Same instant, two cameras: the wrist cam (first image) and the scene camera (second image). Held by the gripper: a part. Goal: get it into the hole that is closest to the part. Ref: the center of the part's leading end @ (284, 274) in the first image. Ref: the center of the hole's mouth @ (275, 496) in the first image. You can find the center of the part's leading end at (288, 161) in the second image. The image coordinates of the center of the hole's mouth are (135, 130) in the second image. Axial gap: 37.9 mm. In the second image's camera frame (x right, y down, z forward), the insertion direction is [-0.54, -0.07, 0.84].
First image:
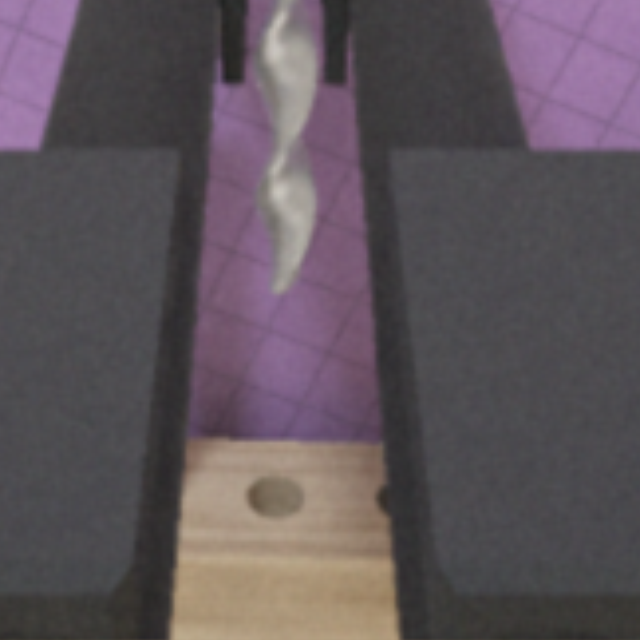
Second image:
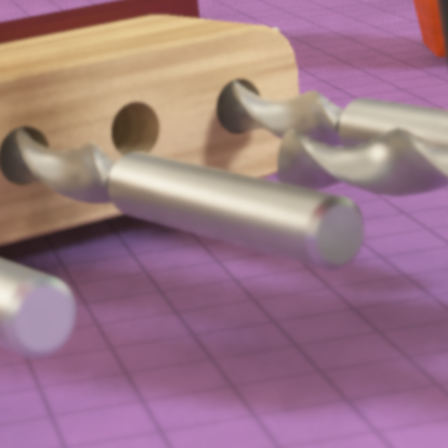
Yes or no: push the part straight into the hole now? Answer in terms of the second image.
No. Swing the part's rear end 7 degrees down in the image, pivoting on its leading end. Then guide it straight in.

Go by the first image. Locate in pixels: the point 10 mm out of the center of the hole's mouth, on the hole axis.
(277, 440)

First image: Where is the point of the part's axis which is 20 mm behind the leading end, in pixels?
(284, 153)

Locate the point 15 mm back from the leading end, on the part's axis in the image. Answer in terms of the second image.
(362, 161)

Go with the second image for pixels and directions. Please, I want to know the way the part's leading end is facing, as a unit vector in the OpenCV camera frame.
[-0.55, 0.05, 0.83]

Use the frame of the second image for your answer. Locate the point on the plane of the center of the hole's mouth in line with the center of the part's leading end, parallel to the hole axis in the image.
(135, 130)

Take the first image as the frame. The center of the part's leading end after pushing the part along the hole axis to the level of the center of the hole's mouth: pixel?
(275, 496)

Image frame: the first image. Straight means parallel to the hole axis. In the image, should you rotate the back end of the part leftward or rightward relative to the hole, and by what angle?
Rightward, 2°

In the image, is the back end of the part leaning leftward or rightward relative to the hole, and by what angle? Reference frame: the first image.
Leftward, 2°
